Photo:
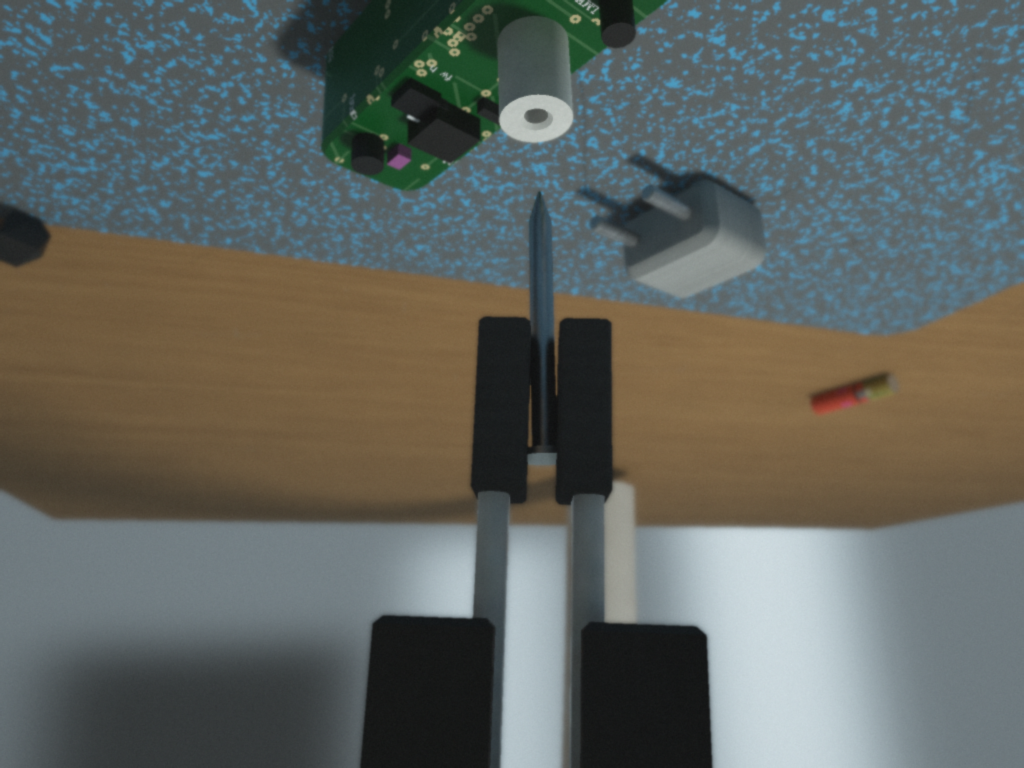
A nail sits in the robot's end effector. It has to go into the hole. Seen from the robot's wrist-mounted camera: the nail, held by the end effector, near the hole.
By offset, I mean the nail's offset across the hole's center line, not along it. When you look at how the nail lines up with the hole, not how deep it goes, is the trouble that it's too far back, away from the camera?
No
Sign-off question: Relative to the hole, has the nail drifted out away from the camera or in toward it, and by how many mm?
In toward the camera, 2.2 mm
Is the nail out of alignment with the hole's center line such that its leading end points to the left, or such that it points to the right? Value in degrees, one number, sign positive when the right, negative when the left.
1
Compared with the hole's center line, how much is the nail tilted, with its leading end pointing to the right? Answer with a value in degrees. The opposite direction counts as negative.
1
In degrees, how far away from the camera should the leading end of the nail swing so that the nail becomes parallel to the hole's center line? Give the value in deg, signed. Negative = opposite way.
0
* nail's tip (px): [539, 191]
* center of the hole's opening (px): [536, 119]
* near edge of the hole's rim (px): [535, 111]
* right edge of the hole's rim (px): [548, 118]
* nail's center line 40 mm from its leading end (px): [544, 447]
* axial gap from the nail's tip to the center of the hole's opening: 14.8 mm
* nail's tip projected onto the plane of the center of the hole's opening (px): [535, 110]
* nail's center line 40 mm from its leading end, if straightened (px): [551, 447]
